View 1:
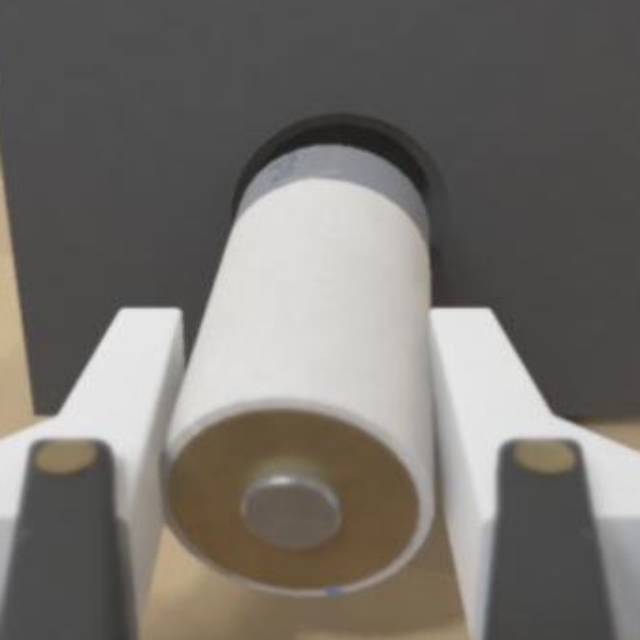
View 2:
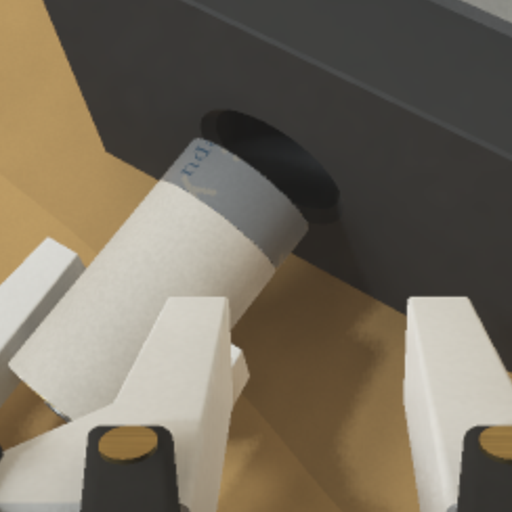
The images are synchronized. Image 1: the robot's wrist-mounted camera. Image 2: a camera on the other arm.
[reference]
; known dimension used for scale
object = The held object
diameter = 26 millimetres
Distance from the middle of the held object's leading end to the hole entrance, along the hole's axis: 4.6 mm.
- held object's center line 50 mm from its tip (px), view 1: (292, 505)
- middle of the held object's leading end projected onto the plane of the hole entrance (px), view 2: (265, 166)
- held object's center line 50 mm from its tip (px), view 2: (69, 411)
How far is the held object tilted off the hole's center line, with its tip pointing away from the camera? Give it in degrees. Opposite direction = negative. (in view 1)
-8
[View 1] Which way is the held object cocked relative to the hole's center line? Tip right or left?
right
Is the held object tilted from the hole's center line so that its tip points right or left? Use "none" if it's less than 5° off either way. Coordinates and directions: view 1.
right
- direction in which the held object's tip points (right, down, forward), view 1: [0.10, -0.53, 0.84]
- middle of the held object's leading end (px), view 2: (251, 185)
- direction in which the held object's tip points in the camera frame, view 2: [0.60, -0.78, 0.20]
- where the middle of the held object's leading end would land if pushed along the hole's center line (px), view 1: (331, 218)
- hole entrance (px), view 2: (271, 169)
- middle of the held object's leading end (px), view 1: (332, 231)
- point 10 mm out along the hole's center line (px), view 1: (342, 247)
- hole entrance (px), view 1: (340, 219)
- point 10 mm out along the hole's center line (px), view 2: (240, 211)
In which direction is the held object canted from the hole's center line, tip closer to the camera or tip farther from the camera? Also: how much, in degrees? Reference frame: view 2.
closer, 10°
